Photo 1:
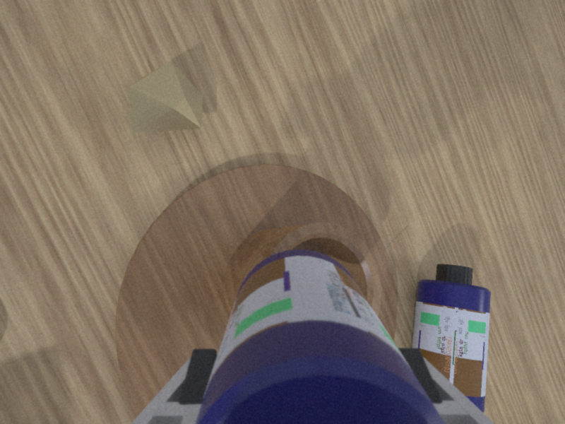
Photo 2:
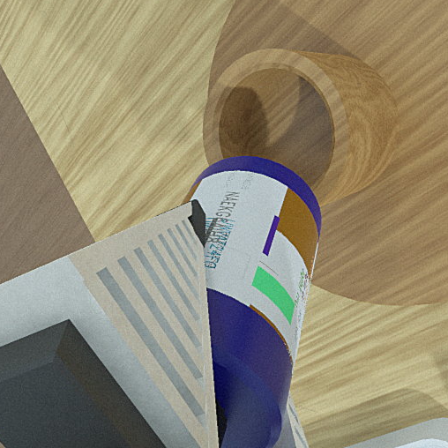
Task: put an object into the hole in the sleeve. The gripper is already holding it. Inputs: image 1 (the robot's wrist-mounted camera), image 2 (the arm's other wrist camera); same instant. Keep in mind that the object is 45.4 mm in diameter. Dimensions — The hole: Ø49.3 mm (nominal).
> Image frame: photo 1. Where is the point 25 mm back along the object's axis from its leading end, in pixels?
x=302, y=341
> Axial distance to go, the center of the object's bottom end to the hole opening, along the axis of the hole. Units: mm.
21.3 mm
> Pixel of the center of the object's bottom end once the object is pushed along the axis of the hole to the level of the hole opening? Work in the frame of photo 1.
x=274, y=302
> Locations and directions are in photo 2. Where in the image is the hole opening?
x=268, y=136
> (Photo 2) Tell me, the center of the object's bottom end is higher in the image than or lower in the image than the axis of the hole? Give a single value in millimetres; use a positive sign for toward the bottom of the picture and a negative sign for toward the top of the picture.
+25.0
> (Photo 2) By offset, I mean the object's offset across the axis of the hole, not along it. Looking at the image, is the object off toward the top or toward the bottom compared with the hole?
It's off toward the bottom of the image.
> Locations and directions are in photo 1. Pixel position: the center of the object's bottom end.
x=298, y=309
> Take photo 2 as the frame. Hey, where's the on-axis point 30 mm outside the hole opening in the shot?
x=219, y=143
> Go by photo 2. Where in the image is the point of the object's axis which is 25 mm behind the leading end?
x=236, y=258
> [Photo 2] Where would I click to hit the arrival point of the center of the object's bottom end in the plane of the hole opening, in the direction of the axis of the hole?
x=286, y=201
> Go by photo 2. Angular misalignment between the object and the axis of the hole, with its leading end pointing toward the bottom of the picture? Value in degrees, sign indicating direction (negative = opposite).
-26
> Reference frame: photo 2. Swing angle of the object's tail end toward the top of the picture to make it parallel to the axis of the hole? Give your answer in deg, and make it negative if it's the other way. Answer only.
+26
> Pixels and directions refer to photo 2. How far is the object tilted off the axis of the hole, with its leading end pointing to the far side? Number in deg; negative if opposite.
+13
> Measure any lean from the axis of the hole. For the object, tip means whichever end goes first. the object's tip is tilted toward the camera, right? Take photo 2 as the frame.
no
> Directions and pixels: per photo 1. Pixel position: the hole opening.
x=325, y=292
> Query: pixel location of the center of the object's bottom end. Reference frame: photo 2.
x=254, y=212
